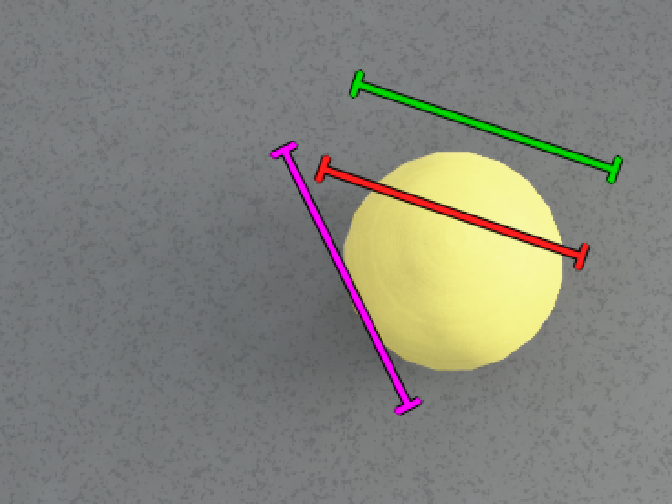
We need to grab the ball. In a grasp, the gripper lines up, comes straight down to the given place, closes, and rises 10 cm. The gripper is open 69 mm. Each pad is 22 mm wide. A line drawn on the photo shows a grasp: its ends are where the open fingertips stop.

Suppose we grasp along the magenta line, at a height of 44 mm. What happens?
It slips out as the fingers close.
